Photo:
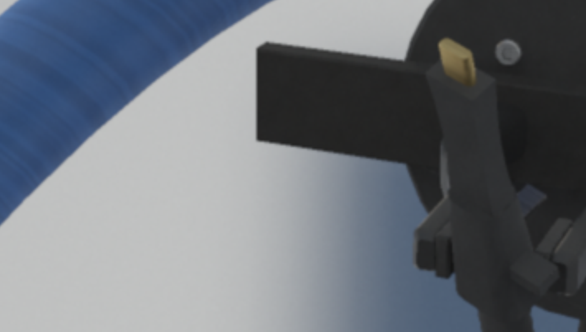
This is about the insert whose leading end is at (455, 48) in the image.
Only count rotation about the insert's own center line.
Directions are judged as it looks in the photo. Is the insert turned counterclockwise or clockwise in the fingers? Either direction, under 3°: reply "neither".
clockwise
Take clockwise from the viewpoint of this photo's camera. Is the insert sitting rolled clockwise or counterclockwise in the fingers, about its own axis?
clockwise
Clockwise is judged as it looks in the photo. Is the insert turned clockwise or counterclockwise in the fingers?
clockwise
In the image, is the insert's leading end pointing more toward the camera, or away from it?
toward
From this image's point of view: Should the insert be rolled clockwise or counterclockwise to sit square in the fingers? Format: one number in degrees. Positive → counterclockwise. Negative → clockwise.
25
